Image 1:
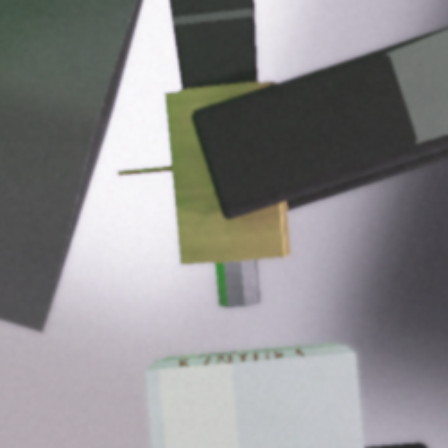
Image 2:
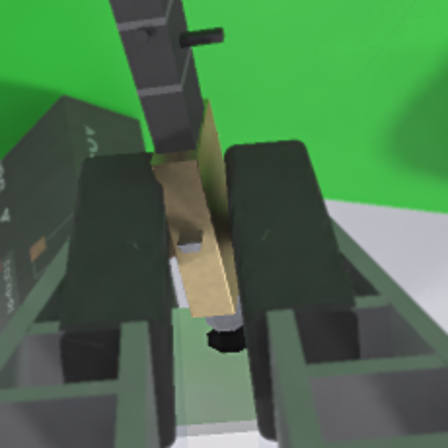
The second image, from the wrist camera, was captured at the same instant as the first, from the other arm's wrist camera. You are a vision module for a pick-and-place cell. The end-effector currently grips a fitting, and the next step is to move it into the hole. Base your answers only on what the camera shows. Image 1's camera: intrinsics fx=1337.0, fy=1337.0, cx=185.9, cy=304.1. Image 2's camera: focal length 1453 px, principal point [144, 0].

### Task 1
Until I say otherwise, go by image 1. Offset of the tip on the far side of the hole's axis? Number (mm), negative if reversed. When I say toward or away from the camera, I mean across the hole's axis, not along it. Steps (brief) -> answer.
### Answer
Image 1: tip at [240, 304], hole at [215, 354]
Image 2: tip at [228, 317], hole at [230, 337]
Let g be the gap along the axis, d the offset away from image 1's camera, and s the offset to the right in image 1
s ≈ 3.2 mm
In image 1 it looks 5.3 mm out along the axis: 1.0 g + 0.02 d = 5.3
In image 2 it looks 0.0 mm across the axis (right is positive): 1.0 d + 0.03 s = 0.0
Solving: g = 5.3 mm, d = -0.1 mm
Answer: -0.1
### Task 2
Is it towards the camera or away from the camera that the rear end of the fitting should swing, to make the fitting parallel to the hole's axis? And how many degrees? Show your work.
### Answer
If it were straight, the fitting would be seen about 91° from end-on
It's seen about 83° from end-on
Its rear end leans 91 - 83 = 8° towards the camera, so its tip points away from the camera
Answer: 8° away
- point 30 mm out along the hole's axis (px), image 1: [192, 90]
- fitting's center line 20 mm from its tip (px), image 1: [223, 126]
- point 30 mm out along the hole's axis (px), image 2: [212, 108]
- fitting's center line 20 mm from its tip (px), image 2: [189, 166]
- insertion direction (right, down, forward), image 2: [0.09, 0.90, 0.43]
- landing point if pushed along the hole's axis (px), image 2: [231, 356]
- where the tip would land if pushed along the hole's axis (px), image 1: [244, 351]
